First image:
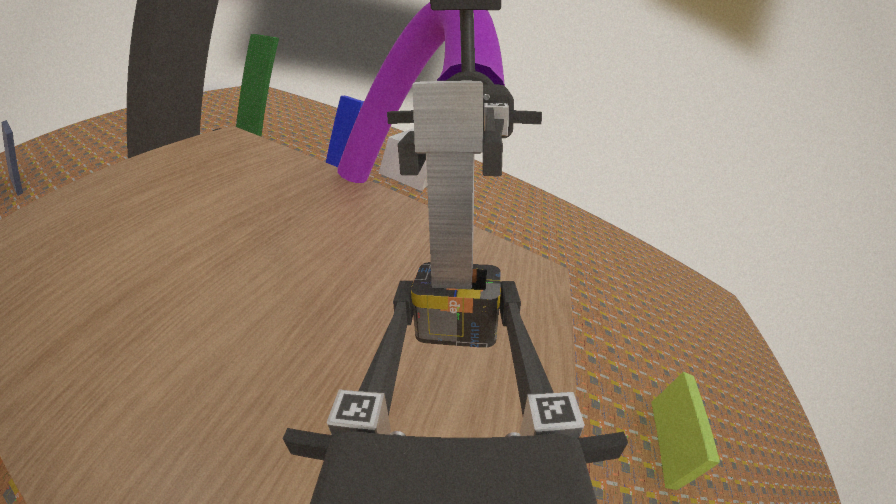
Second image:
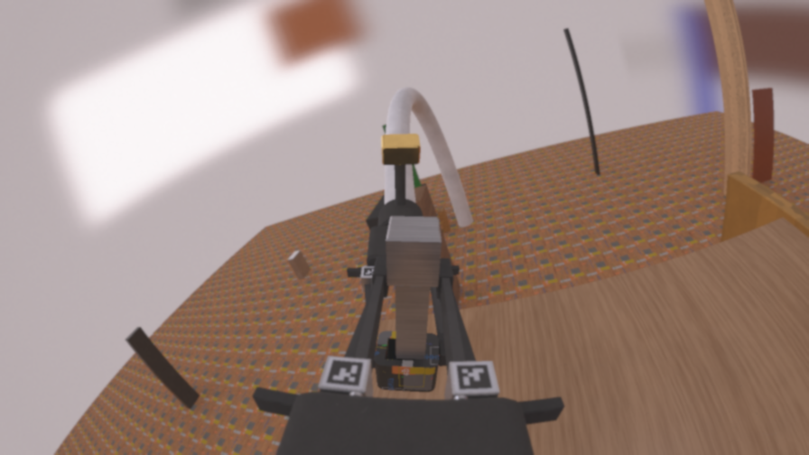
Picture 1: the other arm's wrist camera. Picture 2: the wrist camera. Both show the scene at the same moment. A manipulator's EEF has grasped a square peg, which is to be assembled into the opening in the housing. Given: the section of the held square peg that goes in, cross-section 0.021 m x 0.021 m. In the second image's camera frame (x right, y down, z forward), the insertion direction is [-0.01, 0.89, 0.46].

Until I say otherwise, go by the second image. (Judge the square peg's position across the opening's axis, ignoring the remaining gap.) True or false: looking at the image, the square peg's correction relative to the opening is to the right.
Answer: False
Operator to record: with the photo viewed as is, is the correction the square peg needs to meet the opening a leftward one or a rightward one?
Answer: Leftward
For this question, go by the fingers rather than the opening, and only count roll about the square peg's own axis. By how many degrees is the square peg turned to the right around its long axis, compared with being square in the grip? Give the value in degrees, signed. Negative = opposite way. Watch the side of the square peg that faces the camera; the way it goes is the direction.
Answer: 0
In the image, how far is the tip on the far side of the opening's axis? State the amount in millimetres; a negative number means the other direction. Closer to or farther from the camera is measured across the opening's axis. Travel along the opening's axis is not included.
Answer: 0.7
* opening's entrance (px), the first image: (466, 278)
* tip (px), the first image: (453, 278)
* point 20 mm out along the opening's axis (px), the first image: (467, 246)
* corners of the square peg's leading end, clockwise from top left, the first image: (436, 268), (472, 269), (471, 289), (431, 287)
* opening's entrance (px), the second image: (400, 349)
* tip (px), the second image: (410, 348)
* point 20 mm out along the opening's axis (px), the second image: (400, 331)
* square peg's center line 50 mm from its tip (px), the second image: (412, 299)
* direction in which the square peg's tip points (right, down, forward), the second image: [-0.01, 0.89, 0.46]
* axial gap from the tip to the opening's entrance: 0.4 mm
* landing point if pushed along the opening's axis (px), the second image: (410, 348)
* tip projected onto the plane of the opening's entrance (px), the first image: (453, 278)
